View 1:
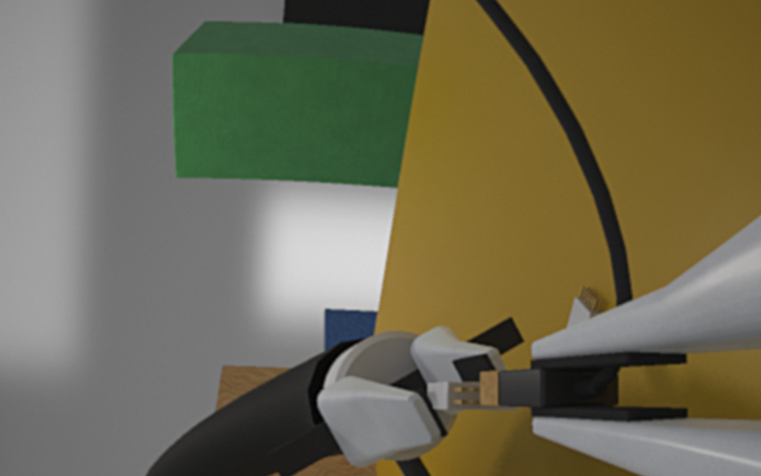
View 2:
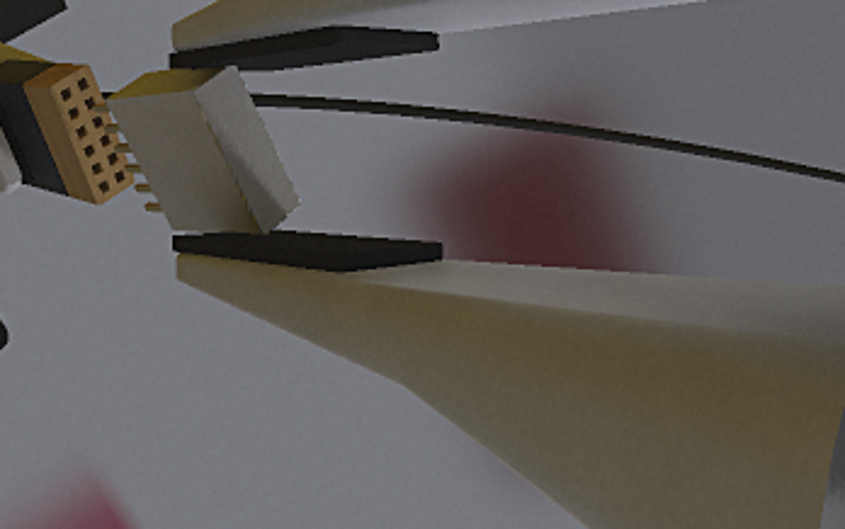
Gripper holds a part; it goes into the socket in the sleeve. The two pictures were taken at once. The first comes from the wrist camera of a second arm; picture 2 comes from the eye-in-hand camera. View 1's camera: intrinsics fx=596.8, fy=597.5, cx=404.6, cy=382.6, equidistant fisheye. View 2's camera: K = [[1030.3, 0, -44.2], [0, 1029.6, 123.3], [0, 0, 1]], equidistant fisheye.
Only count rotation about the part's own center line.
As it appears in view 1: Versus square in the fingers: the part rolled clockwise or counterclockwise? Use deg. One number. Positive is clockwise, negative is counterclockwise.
30

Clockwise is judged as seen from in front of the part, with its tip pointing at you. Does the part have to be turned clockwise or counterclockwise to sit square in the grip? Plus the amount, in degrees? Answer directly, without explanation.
30 deg counterclockwise

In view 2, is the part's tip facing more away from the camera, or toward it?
away

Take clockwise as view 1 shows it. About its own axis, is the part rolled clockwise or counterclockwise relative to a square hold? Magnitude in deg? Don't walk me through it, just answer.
30 deg clockwise

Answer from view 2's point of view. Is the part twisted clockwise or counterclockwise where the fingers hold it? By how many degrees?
30 deg counterclockwise
